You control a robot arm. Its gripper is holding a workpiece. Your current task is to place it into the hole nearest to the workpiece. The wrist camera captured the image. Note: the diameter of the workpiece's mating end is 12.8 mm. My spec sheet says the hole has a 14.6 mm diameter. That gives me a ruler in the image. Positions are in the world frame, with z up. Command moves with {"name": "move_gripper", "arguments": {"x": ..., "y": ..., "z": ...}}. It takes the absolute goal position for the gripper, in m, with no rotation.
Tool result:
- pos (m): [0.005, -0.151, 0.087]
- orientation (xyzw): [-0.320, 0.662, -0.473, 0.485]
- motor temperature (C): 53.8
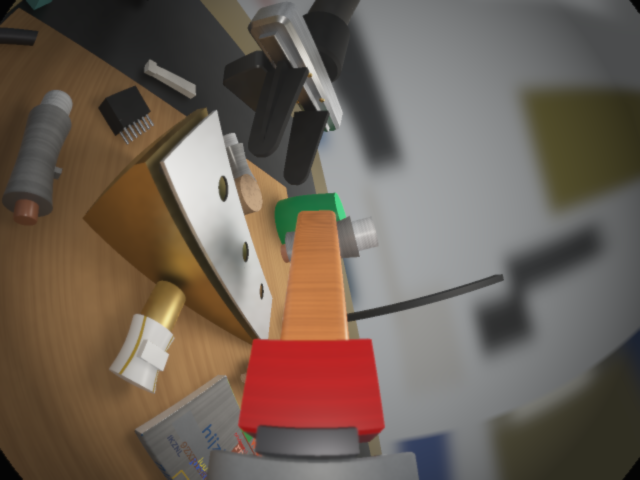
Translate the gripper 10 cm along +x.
{"name": "move_gripper", "arguments": {"x": 0.105, "y": -0.151, "z": 0.087}}
